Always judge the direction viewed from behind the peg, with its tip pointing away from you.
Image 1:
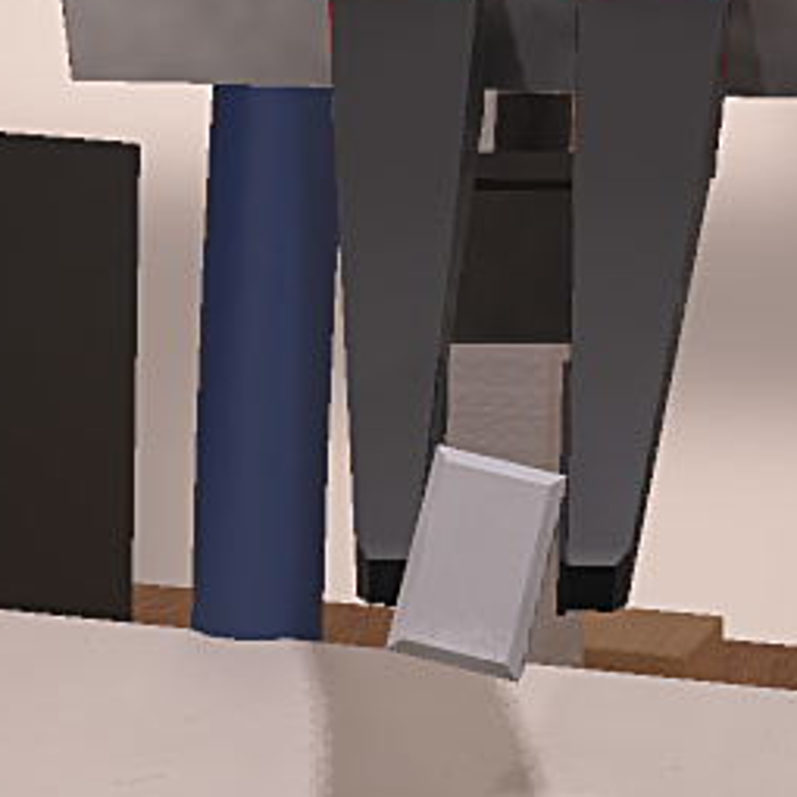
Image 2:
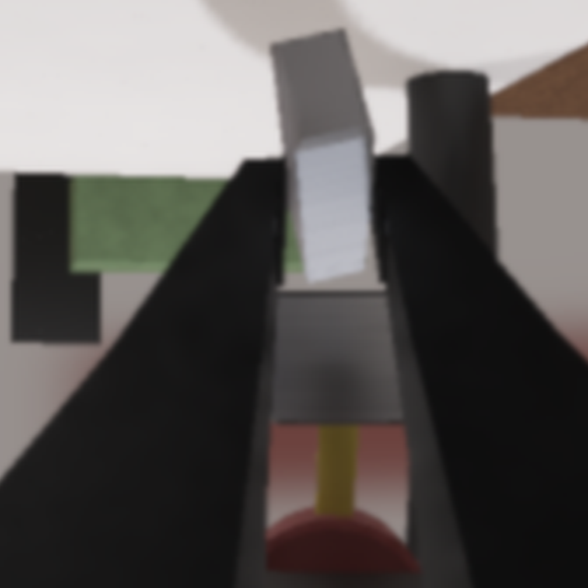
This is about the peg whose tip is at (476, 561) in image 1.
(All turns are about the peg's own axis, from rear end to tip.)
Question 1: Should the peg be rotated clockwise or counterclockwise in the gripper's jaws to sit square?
Clockwise
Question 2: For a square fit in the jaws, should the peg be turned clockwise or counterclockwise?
Clockwise
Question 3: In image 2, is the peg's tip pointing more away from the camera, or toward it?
Away
